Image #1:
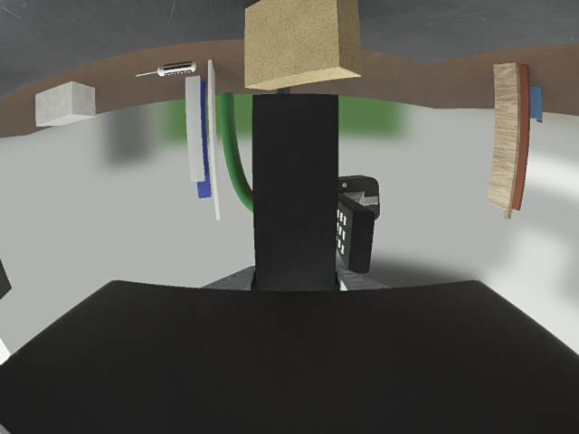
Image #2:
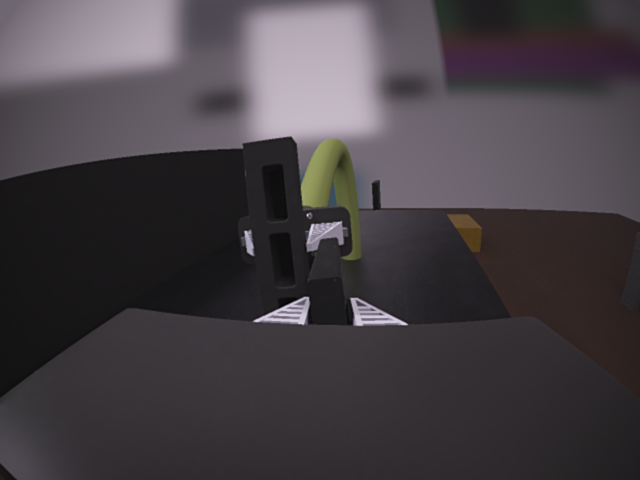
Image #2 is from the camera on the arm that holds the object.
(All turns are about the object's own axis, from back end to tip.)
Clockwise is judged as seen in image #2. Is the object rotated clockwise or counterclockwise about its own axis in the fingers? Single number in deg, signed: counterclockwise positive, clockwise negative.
8
